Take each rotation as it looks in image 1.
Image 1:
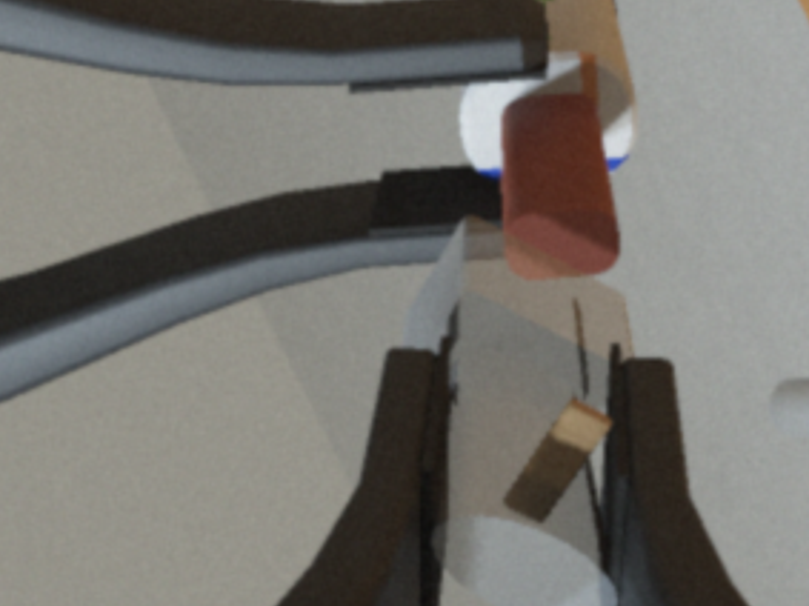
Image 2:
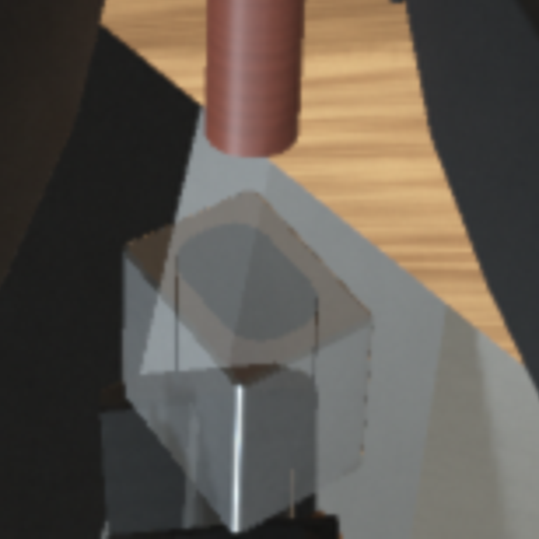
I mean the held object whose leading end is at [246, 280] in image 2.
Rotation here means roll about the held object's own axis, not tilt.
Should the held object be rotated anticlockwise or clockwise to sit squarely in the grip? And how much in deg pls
28.2° anticlockwise
